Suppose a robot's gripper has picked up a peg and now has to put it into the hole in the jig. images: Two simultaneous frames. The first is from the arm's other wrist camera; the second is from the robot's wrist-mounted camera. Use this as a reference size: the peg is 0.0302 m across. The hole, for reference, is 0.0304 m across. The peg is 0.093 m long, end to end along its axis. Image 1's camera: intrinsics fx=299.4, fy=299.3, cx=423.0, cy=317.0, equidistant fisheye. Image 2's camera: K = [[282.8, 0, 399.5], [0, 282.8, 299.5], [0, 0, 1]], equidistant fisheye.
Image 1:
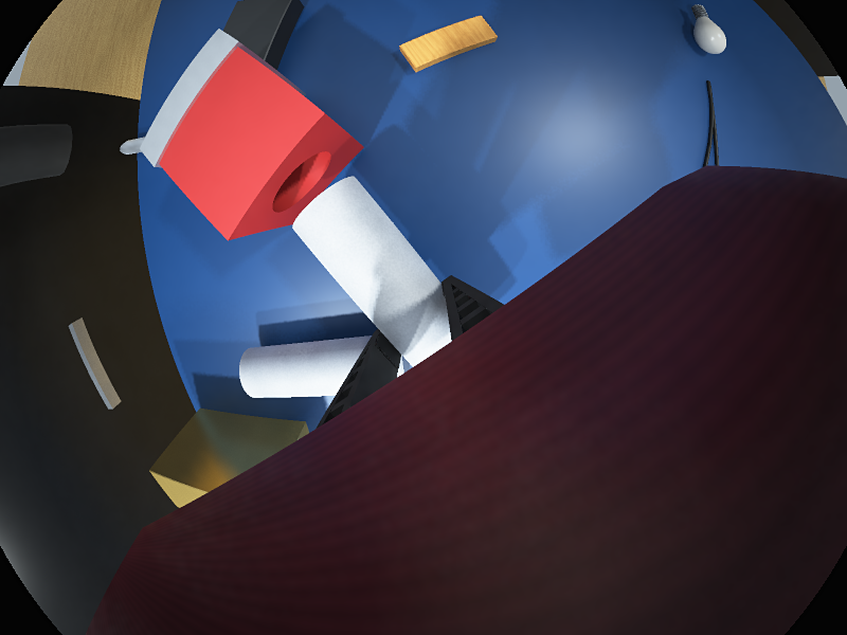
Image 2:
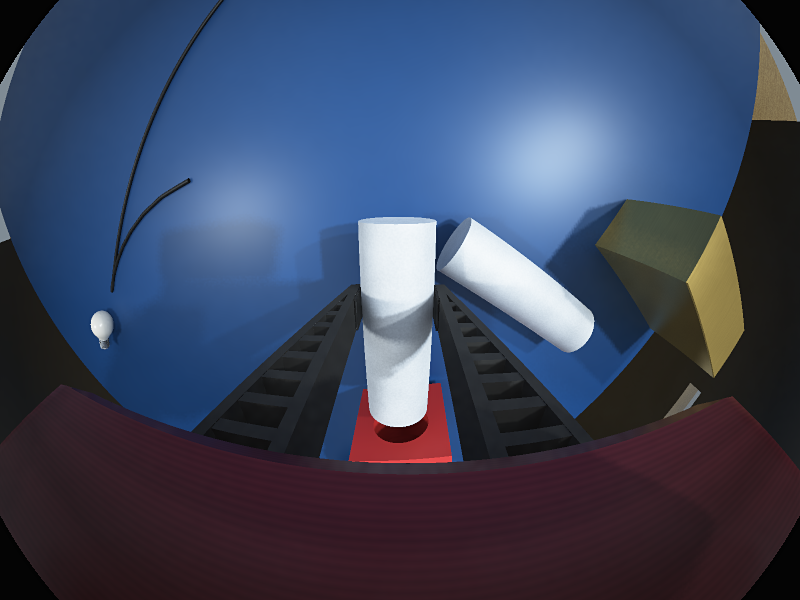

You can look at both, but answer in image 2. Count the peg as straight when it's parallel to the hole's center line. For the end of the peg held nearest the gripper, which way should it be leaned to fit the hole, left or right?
left
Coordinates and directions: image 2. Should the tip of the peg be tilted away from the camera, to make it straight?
No
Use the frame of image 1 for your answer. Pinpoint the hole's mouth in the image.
(302, 182)
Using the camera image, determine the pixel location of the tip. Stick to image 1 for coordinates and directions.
(324, 203)
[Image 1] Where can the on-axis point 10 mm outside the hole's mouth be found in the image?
(319, 198)
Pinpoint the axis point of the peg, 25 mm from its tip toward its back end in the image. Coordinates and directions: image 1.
(365, 252)
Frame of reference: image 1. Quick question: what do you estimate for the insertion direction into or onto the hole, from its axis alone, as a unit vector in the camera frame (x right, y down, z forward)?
[-0.70, -0.66, -0.26]
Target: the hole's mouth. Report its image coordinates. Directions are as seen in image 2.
(400, 422)
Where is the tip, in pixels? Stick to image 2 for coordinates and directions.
(398, 406)
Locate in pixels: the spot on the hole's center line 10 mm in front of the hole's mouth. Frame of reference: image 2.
(398, 409)
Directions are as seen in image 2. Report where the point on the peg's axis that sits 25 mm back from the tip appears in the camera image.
(397, 368)
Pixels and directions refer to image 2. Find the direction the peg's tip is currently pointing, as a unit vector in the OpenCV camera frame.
[0.00, 0.93, 0.37]
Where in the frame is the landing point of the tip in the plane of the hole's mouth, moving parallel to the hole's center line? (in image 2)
(400, 422)
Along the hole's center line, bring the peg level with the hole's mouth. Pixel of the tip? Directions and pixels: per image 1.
(302, 182)
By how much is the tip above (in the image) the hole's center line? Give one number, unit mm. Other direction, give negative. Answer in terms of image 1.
-0.1
